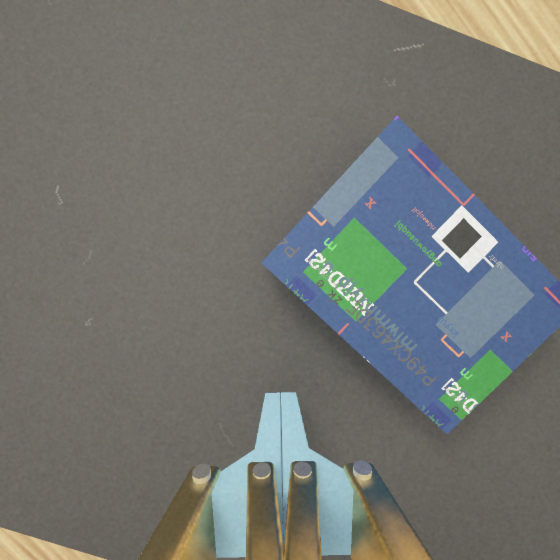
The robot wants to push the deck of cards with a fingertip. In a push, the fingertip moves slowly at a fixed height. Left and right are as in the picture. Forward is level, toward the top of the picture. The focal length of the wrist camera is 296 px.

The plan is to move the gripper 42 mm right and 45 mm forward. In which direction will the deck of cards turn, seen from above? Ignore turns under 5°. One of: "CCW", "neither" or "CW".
neither

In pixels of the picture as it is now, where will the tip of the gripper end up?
(392, 300)
